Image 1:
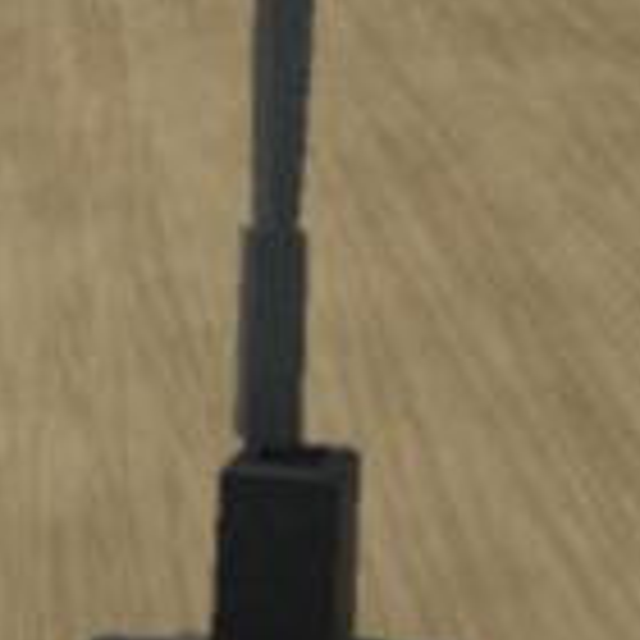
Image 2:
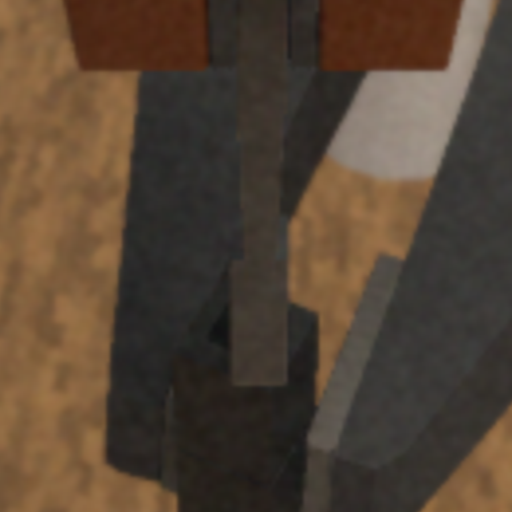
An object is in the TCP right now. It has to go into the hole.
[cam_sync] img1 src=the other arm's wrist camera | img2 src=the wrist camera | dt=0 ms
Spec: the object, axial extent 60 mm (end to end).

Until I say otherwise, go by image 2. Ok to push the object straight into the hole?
Not yet. Roll the object 27° clockwise, as seen from its tail end. Move the object 0.8 mm left and 3.2 mm farther from the camera. Then slide it straight in.
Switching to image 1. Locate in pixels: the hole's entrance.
(291, 454)
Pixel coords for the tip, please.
(267, 439)
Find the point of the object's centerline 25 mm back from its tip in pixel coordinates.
(281, 53)
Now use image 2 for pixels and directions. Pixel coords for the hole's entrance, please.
(246, 328)
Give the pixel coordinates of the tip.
(258, 363)
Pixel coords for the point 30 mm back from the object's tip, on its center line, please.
(261, 53)
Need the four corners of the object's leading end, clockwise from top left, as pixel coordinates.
(230, 340), (286, 341), (286, 386), (230, 386)
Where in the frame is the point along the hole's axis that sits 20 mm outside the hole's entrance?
(246, 130)
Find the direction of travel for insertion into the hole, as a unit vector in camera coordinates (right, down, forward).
[0.00, 0.78, 0.63]
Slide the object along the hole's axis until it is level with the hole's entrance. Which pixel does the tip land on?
(258, 365)
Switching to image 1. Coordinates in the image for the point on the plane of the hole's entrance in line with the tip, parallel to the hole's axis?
(267, 442)
